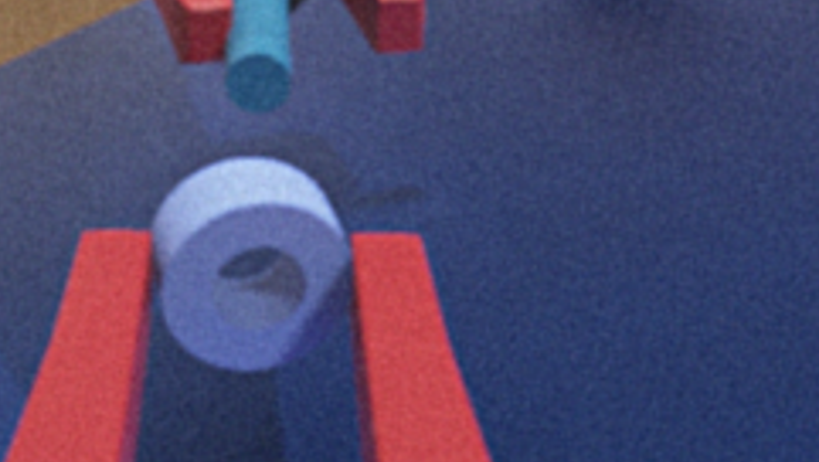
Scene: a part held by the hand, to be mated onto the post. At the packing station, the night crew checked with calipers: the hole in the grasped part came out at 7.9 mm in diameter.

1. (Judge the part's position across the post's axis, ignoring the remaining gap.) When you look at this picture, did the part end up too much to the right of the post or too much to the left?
left
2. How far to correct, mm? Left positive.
-1.3 mm
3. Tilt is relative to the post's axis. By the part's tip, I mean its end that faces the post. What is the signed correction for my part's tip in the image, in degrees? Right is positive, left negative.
11.1°
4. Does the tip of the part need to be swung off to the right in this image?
Yes.
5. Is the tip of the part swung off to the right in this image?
No.
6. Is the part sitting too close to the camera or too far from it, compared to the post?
Too far
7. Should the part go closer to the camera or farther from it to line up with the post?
Closer
